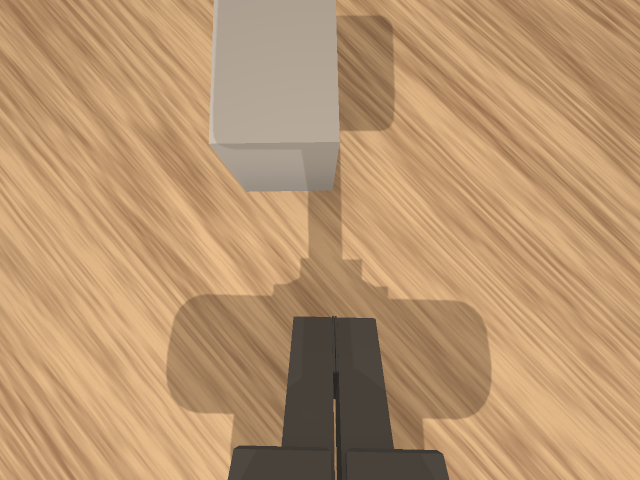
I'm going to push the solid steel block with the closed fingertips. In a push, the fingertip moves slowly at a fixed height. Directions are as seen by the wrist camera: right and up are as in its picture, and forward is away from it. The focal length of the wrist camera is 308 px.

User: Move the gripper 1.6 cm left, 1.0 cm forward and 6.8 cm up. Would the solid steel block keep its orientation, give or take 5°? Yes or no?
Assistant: Yes

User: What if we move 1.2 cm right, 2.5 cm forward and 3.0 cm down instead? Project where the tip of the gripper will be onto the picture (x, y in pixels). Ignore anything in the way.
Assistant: (357, 383)

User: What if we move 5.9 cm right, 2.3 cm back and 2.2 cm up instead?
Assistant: (547, 278)

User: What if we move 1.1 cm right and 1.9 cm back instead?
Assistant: (373, 351)
